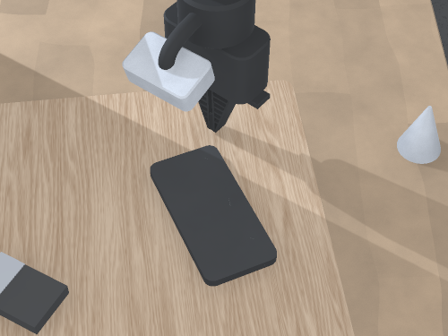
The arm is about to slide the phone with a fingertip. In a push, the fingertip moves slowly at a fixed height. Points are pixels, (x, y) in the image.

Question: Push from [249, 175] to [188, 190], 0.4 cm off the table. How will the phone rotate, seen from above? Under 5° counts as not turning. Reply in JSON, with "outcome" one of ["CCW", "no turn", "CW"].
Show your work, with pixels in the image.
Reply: In the image, it goes mostly left.
The center of mass is at [211, 211].
The push's line passes above the center of mass.
Pushing left, above the center of mass, turns it counterclockwise.
Answer: {"outcome": "CCW"}
